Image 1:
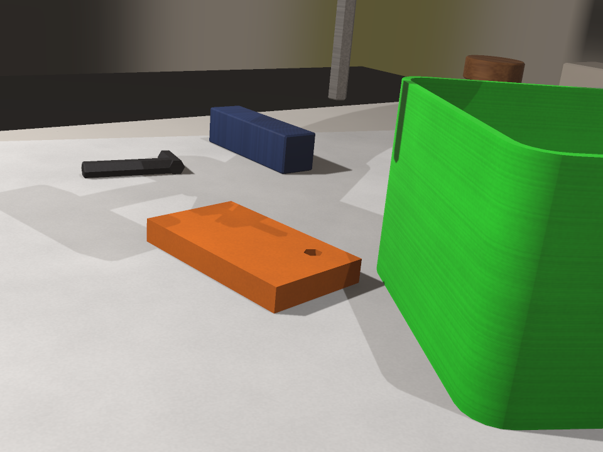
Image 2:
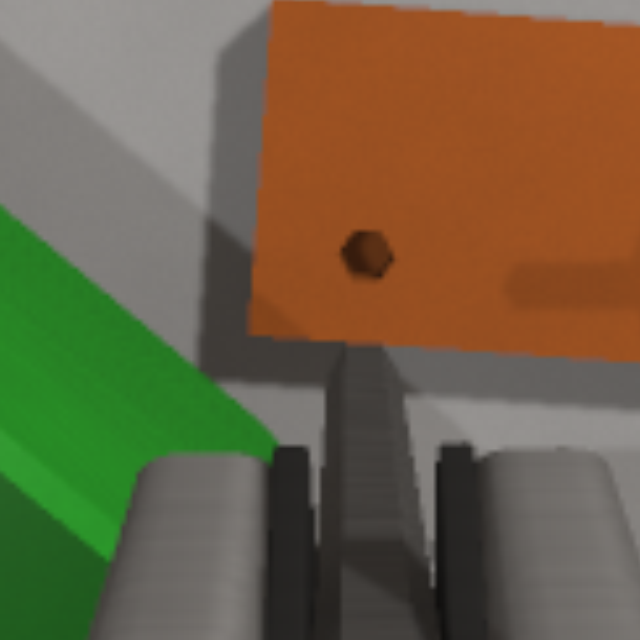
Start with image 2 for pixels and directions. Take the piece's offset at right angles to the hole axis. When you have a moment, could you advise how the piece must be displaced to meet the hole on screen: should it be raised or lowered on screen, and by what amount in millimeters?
Raised, 4 mm
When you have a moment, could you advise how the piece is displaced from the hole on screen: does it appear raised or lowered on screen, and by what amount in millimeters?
Lowered, 4 mm
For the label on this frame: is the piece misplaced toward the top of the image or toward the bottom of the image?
Bottom
